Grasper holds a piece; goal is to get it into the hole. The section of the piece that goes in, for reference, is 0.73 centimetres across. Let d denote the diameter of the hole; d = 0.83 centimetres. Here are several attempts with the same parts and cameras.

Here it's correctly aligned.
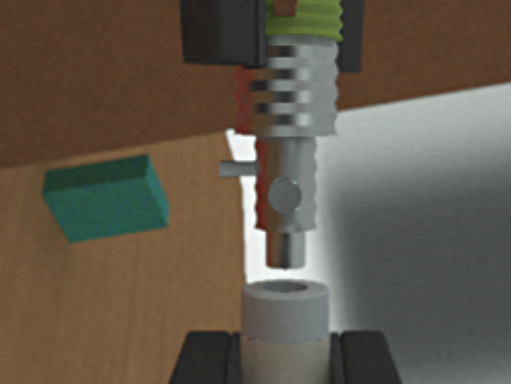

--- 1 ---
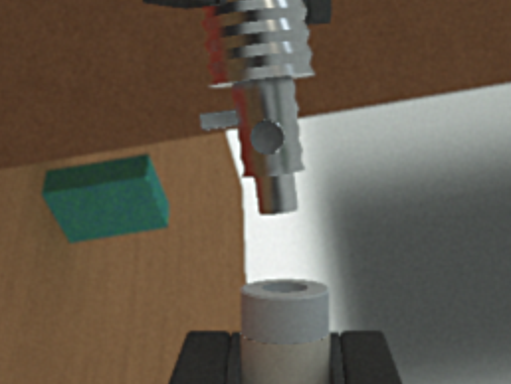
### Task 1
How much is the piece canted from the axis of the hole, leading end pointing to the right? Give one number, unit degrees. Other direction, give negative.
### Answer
7

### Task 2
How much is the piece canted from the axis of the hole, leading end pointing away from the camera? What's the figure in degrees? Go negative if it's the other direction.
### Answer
0

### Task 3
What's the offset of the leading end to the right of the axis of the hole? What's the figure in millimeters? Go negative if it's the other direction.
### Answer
-1.2

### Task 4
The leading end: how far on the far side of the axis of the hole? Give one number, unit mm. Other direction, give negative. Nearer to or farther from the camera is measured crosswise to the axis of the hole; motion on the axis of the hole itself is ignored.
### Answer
0.6

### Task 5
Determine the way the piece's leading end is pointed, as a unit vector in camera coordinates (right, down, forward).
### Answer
[0.12, 0.99, 0.10]

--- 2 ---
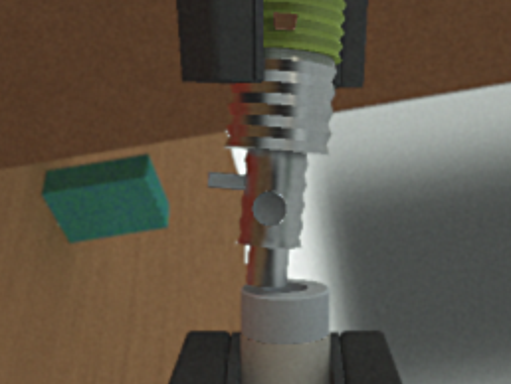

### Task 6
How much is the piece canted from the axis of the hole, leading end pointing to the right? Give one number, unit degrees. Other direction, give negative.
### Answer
-5

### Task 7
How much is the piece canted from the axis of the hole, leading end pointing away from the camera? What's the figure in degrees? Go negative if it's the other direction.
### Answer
-5

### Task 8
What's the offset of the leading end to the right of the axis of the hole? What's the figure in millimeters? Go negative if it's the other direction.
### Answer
-3.4

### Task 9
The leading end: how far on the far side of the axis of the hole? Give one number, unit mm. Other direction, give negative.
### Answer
-2.7

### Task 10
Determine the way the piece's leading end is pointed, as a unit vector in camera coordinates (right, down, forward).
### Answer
[-0.08, 1.00, 0.02]

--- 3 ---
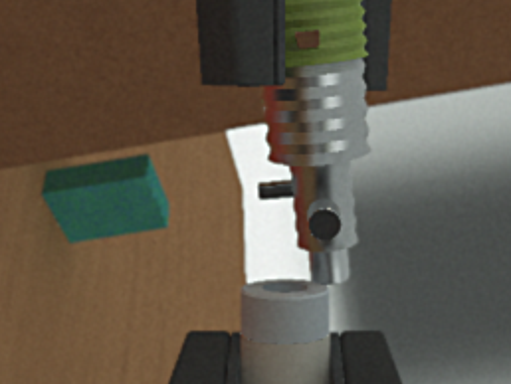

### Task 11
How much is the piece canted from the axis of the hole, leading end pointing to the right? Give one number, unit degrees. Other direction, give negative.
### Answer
5

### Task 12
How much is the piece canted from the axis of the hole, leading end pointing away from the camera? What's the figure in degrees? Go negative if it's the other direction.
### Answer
9

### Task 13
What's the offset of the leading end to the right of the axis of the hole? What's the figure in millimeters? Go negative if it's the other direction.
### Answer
8.1

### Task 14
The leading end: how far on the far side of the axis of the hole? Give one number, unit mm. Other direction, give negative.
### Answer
4.7

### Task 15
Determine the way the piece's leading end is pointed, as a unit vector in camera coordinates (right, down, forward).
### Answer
[0.10, 0.96, 0.25]

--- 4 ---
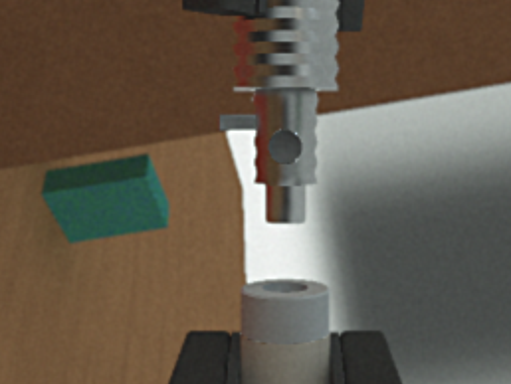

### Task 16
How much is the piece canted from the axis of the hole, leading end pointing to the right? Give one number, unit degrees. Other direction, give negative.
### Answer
0

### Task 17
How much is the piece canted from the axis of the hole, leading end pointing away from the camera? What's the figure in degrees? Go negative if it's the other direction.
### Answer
0

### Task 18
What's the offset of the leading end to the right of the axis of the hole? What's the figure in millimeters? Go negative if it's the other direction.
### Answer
0.0

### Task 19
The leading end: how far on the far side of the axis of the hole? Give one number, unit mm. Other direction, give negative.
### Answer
0.0

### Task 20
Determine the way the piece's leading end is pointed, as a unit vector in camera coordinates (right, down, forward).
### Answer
[0.00, 1.00, 0.10]

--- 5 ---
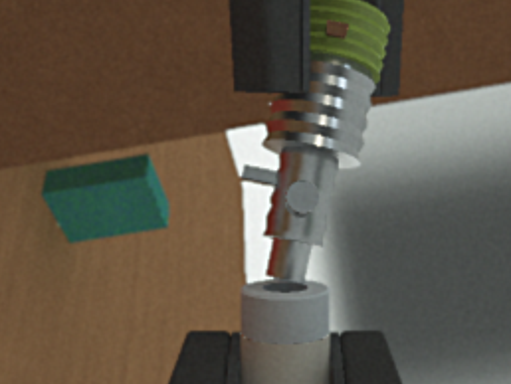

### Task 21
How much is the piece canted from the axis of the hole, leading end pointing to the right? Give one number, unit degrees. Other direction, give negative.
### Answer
-12

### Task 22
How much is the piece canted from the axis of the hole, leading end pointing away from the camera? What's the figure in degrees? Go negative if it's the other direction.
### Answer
-14

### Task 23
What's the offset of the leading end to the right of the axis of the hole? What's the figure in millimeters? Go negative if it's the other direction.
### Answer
-0.1

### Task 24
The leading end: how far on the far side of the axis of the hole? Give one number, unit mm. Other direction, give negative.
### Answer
0.1

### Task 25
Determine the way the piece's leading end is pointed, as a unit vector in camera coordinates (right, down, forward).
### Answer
[-0.20, 0.97, -0.15]

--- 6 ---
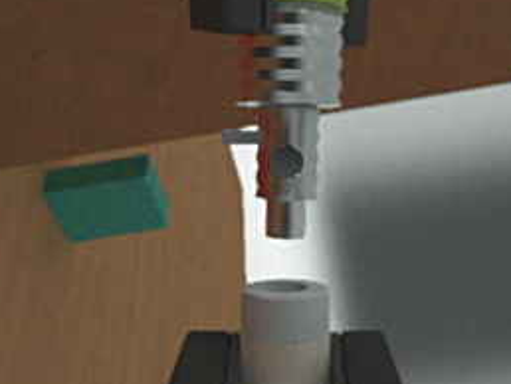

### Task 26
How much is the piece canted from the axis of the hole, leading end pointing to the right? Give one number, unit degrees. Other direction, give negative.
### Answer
-1

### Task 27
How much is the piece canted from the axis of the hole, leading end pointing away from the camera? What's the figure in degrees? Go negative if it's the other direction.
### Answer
-2

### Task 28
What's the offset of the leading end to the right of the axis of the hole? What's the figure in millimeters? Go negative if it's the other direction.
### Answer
-0.1

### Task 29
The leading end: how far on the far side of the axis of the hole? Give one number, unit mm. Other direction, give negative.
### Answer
0.0

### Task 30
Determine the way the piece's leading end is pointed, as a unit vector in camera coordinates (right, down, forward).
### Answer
[-0.03, 1.00, 0.07]

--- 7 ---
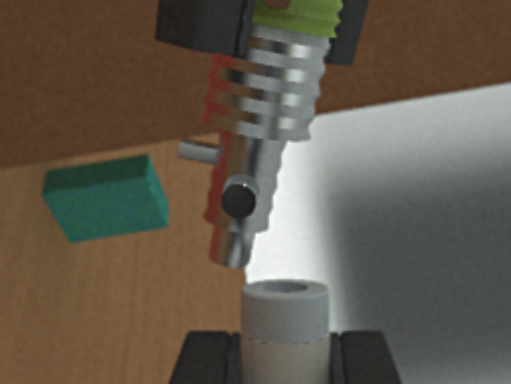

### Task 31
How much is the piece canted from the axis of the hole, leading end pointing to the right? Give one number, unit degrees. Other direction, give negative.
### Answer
-11

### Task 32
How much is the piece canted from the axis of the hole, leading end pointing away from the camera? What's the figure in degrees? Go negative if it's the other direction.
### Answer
9

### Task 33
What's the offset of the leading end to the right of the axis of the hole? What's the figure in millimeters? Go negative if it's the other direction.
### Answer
-9.8

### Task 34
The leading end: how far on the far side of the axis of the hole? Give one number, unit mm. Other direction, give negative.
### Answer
-5.9

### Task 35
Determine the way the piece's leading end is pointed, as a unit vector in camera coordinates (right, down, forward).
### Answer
[-0.20, 0.95, 0.25]
